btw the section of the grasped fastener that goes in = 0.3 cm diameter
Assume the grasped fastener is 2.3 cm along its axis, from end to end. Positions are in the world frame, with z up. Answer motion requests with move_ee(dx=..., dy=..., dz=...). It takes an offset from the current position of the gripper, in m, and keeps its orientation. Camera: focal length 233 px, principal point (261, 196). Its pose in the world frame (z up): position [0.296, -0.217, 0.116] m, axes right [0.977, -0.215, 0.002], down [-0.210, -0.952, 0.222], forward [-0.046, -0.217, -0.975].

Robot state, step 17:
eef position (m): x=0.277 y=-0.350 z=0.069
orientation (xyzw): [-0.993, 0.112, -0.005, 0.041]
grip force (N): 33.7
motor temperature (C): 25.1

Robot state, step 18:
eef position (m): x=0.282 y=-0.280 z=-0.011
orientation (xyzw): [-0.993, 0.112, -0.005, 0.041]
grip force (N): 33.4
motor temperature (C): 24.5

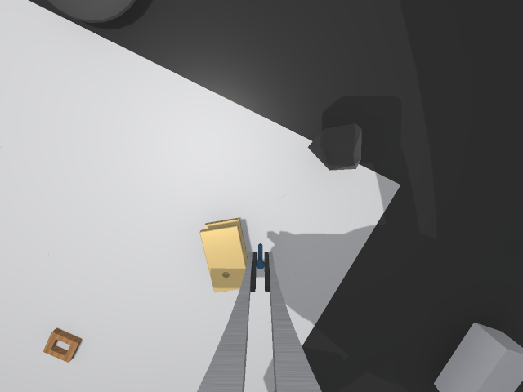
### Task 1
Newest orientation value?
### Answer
[-0.993, 0.112, -0.005, 0.041]

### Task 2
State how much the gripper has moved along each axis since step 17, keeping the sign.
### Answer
x=0.005 y=0.070 z=-0.080

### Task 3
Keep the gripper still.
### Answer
move_ee(dx=0.000, dy=0.000, dz=0.000)

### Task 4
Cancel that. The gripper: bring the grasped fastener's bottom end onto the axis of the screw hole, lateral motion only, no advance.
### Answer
move_ee(dx=-0.030, dy=-0.020, dz=0.000)
